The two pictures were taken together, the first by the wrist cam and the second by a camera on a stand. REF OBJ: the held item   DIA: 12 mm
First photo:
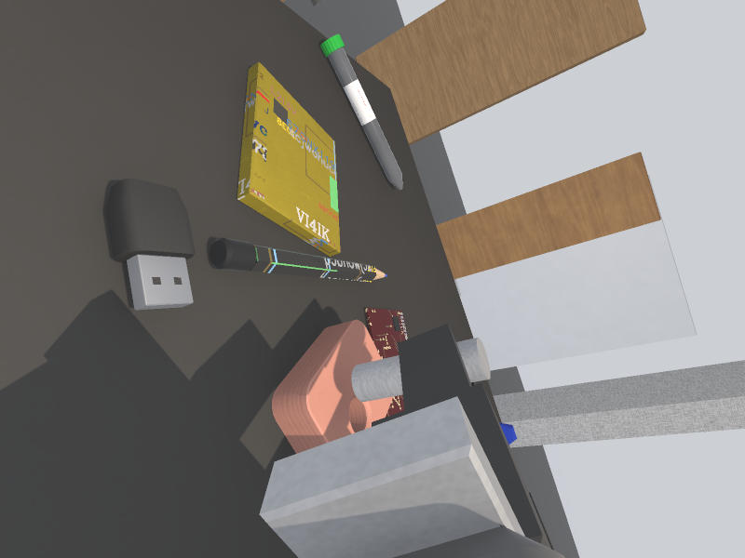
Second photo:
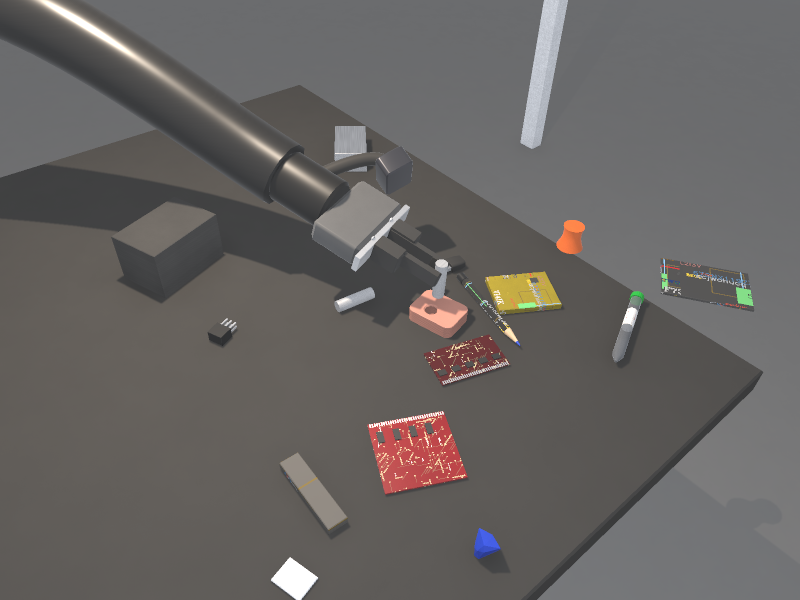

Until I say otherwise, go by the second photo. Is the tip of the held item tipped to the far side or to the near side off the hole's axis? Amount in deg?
far side, 1°

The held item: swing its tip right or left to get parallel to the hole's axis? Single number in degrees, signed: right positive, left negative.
+2

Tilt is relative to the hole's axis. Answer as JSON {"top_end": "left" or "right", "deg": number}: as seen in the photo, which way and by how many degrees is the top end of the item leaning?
{"top_end": "right", "deg": 2}

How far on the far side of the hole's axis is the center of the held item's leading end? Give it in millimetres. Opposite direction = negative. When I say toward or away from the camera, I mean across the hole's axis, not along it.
+13.5

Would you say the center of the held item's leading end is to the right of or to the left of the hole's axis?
right

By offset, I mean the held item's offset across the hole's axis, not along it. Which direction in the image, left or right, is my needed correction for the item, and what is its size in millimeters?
Left, 5.4 mm
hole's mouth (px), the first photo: [361, 415]
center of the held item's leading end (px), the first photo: [361, 382]
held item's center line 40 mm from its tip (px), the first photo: [481, 358]
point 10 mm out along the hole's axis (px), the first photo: [385, 411]
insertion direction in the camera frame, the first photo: [-0.86, 0.27, 0.42]
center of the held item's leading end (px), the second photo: [437, 294]
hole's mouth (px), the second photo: [431, 309]
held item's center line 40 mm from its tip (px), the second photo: [441, 264]
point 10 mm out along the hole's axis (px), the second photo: [431, 301]
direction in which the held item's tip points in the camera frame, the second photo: [-0.05, 0.72, 0.69]
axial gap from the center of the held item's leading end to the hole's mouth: 8.0 mm
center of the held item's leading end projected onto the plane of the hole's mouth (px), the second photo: [437, 300]
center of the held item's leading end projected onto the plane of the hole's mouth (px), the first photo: [341, 386]

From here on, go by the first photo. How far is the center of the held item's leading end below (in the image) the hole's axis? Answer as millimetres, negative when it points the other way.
-10.3

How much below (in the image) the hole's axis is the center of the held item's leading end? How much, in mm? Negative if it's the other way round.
-10.3

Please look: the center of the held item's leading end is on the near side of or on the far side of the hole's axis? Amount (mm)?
near side, 10.2 mm
